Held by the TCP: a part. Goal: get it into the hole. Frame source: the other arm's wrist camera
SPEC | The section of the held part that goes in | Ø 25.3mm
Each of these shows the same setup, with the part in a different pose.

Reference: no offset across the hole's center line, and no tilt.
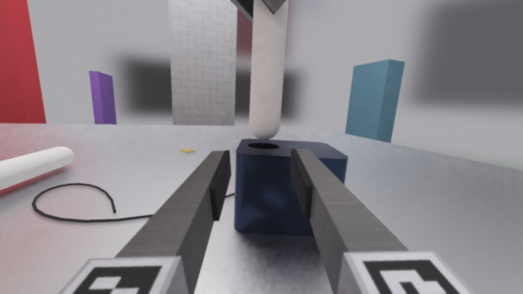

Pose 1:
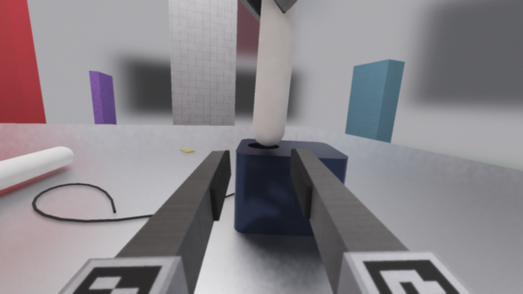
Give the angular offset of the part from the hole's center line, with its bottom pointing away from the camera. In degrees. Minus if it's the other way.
1
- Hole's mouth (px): [263, 145]
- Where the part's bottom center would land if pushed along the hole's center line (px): [267, 148]

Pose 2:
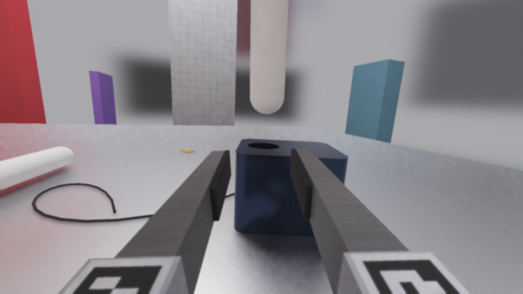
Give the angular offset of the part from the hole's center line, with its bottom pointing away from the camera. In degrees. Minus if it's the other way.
0
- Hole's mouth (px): [263, 145]
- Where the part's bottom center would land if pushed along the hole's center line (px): [264, 149]

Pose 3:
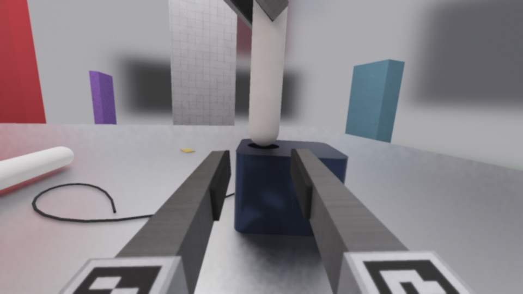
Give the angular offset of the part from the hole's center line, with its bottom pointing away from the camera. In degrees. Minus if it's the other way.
0
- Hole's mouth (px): [263, 145]
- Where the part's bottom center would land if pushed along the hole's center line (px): [263, 145]

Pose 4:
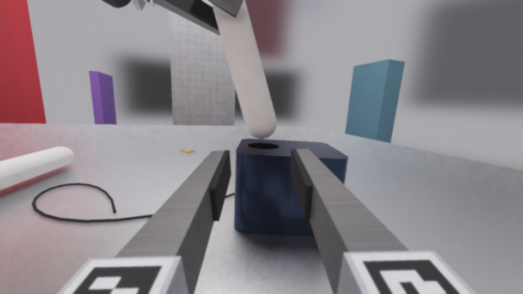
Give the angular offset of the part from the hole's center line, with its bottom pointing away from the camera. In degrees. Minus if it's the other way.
-5
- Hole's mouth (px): [263, 145]
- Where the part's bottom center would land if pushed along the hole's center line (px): [264, 146]
